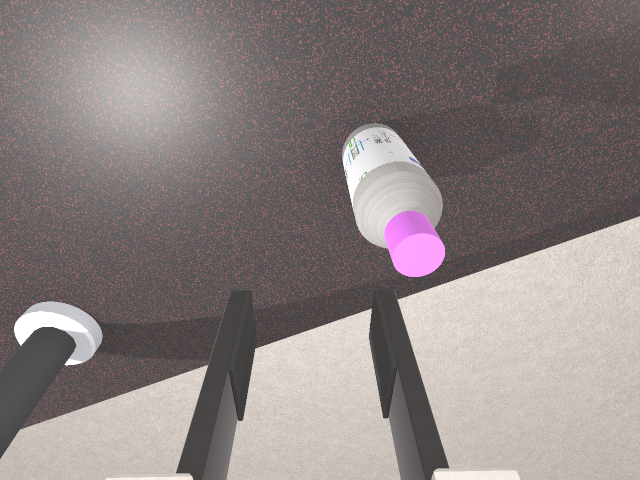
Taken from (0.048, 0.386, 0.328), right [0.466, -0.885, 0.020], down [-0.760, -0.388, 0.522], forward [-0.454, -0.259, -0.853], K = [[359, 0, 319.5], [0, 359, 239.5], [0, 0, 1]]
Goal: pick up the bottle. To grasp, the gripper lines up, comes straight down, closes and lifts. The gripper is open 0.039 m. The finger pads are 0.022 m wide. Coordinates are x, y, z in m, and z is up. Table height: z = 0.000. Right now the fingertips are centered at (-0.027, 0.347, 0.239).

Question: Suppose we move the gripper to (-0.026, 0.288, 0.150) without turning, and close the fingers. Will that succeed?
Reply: Yes.

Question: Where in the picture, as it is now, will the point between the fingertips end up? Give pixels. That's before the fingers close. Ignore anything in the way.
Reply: (403, 241)

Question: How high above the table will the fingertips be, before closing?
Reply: 0.150 m

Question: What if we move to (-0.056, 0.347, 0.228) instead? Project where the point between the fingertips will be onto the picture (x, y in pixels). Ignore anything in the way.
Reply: (279, 344)

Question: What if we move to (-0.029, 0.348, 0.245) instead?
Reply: (308, 333)
